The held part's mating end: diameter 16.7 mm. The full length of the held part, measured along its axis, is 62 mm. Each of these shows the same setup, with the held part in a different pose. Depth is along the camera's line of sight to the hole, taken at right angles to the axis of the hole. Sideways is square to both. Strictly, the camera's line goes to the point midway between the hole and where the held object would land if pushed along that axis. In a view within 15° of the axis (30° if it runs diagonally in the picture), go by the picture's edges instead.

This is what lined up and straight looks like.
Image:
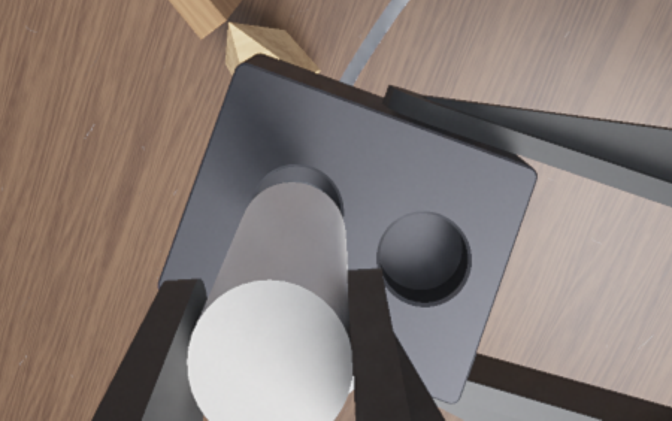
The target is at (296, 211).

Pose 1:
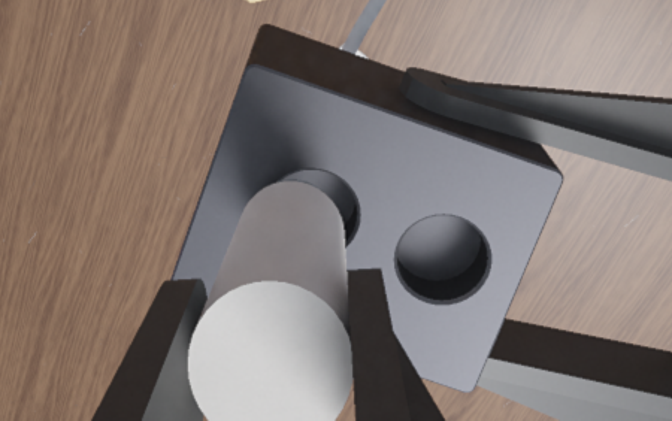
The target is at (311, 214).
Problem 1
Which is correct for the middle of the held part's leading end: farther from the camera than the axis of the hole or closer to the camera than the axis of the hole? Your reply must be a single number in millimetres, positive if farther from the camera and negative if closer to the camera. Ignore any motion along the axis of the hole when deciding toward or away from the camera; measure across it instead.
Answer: 0.4

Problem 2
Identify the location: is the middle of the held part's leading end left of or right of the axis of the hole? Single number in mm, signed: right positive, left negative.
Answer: -3.5

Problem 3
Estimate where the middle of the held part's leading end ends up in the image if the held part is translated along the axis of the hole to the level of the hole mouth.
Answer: (293, 215)

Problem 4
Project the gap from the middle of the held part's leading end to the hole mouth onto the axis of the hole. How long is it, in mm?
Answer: 3.0 mm

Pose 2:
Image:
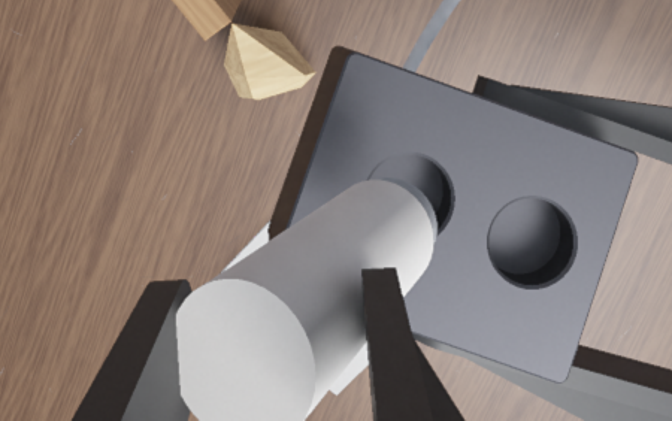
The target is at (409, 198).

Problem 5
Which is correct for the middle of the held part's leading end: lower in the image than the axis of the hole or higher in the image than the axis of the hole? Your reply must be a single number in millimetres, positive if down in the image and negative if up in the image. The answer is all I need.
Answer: 1.0

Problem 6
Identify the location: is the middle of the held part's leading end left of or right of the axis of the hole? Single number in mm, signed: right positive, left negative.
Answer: -5.6

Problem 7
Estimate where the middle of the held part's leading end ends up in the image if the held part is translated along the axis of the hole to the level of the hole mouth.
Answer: (381, 203)

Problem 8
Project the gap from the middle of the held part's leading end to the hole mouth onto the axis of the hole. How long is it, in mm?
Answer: 14.9 mm

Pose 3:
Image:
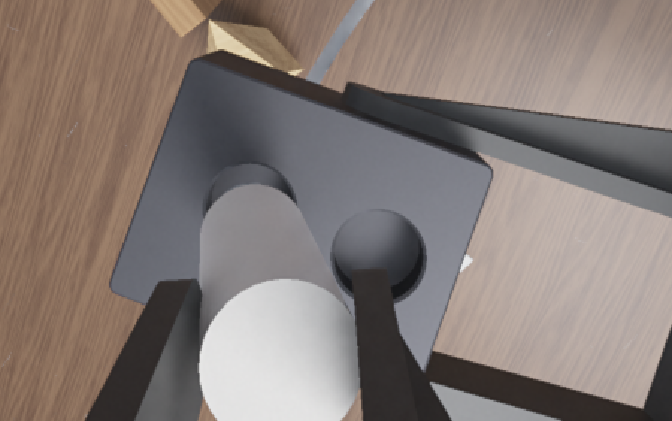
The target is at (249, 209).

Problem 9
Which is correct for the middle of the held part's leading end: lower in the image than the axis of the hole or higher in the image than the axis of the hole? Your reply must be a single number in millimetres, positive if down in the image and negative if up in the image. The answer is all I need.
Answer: 1.4

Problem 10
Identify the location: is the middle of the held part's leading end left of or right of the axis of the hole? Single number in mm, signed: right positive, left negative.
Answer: 0.9

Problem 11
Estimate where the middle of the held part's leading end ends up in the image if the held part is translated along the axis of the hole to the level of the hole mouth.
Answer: (254, 216)

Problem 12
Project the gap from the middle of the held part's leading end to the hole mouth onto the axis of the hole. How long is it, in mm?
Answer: Hard to tell when looking along the axis: probably 0 to 10 mm. A side view would help.

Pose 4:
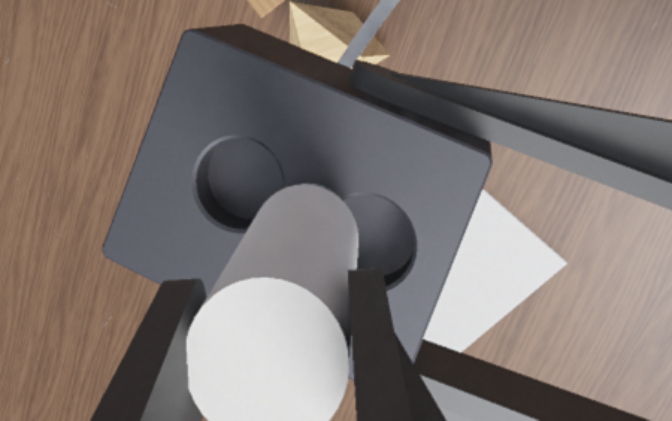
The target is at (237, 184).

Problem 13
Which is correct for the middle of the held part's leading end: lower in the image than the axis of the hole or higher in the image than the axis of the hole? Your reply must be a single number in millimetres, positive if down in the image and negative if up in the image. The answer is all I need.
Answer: 7.1

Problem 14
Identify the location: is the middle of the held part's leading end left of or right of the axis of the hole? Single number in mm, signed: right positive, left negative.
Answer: 14.3

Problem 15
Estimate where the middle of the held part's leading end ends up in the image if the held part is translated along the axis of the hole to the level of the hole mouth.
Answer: (310, 225)

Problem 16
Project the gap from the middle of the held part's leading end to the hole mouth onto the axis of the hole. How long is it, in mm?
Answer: 1.1 mm

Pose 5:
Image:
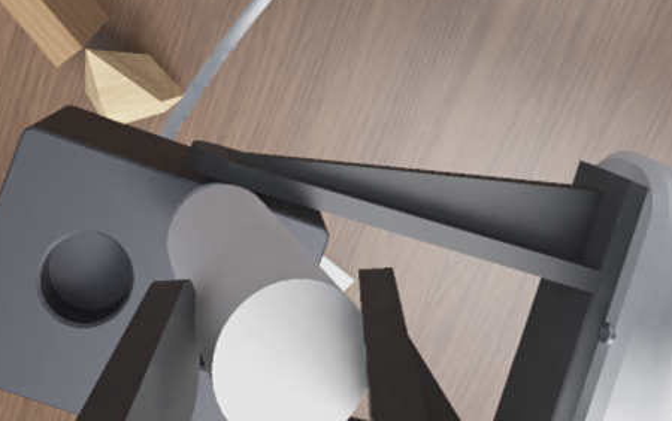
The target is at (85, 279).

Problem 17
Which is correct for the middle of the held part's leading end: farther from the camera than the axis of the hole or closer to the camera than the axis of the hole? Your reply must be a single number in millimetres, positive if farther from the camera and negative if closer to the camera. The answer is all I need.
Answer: -20.2

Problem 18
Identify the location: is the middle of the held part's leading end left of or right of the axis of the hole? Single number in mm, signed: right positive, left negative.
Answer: 19.6

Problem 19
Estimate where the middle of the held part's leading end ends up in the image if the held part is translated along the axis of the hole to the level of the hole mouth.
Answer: (216, 215)

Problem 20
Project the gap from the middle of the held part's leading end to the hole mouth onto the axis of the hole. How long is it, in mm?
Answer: 8.8 mm

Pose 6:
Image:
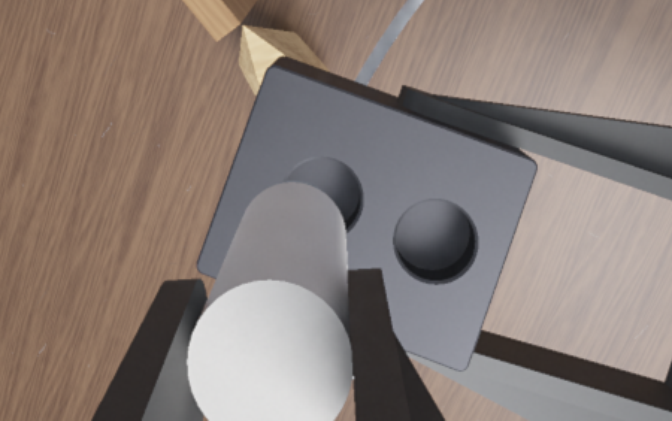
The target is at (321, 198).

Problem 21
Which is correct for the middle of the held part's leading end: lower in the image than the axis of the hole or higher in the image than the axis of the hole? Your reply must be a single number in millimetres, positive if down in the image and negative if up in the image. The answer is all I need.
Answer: -1.9

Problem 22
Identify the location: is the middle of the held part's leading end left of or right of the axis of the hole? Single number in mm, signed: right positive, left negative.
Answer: -4.7

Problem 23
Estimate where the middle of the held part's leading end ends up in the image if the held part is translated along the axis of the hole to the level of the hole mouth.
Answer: (300, 190)

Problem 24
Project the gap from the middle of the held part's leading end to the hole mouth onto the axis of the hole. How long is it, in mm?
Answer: Hard to tell when looking along the axis: probably 11 to 32 mm. A side view would help.

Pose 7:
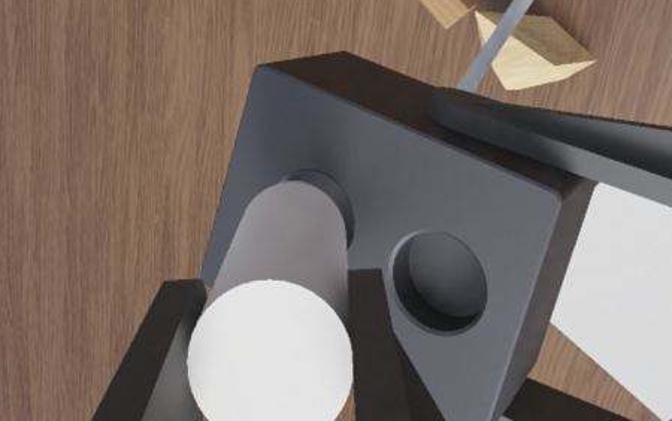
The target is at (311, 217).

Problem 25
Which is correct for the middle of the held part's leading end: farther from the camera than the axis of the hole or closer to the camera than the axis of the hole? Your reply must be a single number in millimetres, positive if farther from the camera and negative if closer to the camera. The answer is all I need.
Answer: 0.2

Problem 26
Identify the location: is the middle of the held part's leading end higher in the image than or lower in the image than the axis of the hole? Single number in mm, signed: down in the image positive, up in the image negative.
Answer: -0.3

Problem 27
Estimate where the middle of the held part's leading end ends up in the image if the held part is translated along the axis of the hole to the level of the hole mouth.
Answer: (310, 216)

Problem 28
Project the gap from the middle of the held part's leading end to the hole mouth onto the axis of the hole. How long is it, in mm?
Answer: 5.9 mm
